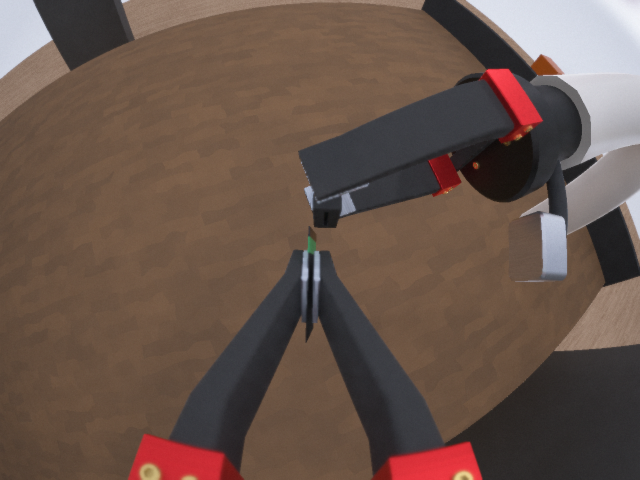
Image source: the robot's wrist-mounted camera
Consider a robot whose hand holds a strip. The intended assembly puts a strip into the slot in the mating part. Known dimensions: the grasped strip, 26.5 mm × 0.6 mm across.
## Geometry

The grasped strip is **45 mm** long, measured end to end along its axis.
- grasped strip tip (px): [312, 230]
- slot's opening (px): [325, 220]
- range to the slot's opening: 12.2 cm
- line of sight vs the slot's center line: 77°
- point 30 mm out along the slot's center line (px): [324, 286]
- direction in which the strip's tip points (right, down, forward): [0.03, -0.99, 0.10]
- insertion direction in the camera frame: [0.03, -0.99, 0.15]
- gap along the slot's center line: 6.2 mm
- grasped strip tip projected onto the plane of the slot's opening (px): [313, 216]
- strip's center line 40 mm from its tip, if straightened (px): [310, 324]

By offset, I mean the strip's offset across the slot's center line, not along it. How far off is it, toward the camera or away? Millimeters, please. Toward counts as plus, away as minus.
+5.8 mm

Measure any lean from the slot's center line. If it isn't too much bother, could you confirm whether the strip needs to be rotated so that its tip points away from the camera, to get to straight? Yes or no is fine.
Yes

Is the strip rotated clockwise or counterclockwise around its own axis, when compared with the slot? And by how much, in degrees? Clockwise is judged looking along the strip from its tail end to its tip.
counterclockwise, 5°
